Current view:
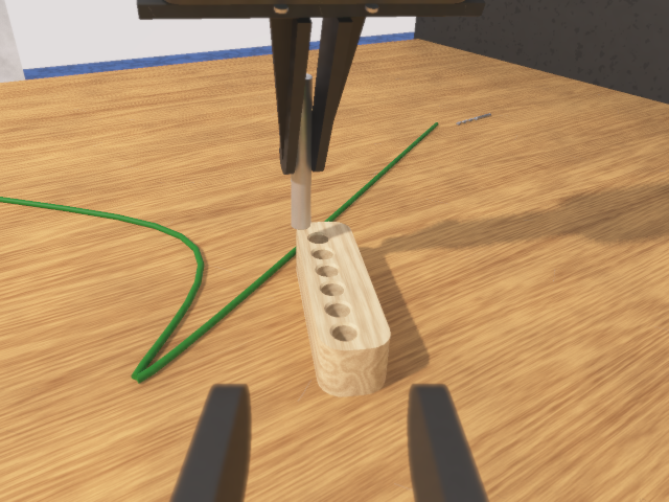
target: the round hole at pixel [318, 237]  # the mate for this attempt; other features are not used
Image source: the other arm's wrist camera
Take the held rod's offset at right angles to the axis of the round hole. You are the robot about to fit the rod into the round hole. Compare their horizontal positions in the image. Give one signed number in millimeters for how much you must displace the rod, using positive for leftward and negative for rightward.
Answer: -9.7 mm

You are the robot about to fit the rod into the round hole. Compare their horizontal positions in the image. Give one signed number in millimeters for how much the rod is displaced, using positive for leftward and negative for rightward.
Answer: +9.7 mm

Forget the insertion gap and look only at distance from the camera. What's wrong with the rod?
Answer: Too close to the camera.

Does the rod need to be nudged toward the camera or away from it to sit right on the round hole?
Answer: Away from it

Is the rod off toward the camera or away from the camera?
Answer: toward the camera
